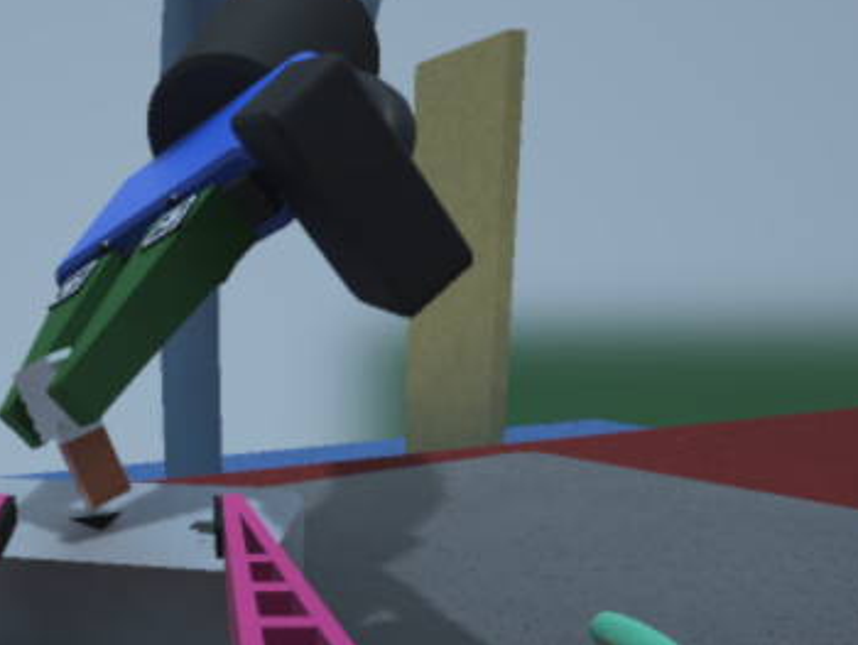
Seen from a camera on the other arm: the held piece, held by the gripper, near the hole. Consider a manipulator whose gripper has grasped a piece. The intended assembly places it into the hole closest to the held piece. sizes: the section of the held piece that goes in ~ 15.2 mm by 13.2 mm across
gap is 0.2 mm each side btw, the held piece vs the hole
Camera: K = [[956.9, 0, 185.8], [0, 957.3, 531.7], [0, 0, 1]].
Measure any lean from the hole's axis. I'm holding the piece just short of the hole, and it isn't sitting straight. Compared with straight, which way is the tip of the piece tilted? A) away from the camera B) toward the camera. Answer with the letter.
B
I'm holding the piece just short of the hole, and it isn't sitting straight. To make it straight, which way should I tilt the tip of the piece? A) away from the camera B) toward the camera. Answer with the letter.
A
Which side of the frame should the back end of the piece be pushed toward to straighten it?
Right
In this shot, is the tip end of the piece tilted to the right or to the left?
It's tilted to the right.
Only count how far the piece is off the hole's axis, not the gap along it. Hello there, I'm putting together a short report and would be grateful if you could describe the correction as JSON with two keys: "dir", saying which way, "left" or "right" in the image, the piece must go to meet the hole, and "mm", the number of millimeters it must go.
{"dir": "left", "mm": 2.3}
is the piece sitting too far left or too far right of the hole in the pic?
too far right
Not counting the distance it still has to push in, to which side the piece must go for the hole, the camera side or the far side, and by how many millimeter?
To the camera side, 4.7 mm.
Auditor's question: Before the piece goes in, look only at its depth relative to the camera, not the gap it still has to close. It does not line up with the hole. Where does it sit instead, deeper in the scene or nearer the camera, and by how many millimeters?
Deeper in the scene, 4.7 mm
